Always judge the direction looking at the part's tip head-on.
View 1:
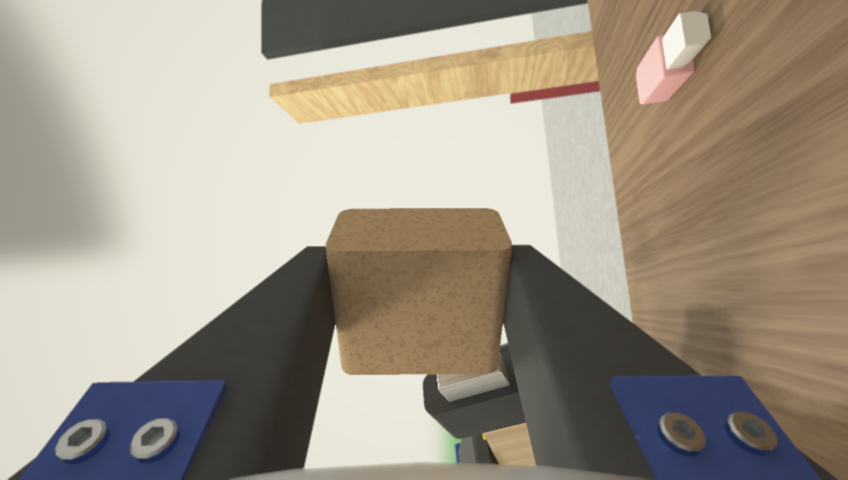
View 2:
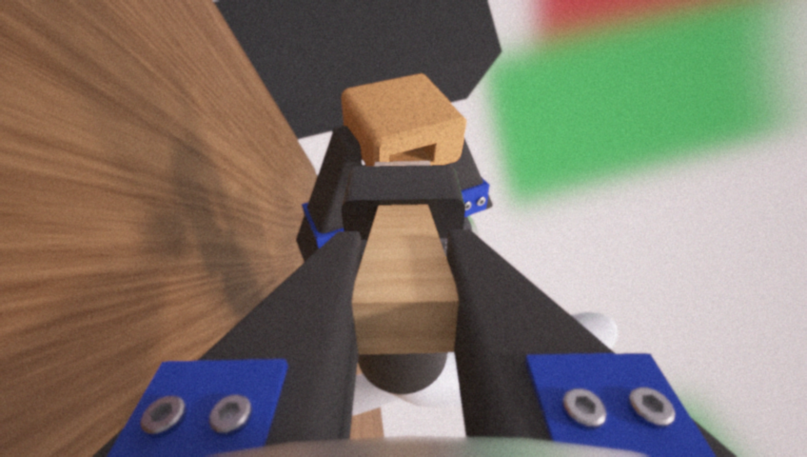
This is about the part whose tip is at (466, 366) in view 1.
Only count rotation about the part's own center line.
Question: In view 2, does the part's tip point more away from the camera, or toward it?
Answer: away
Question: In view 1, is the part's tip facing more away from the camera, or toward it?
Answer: toward
